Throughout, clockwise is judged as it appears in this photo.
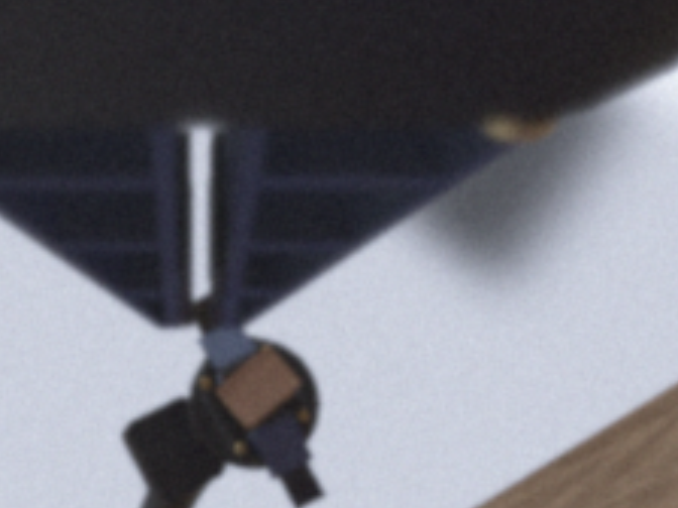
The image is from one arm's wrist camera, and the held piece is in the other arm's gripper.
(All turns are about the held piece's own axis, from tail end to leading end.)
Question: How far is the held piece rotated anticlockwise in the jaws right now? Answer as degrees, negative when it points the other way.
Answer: 13
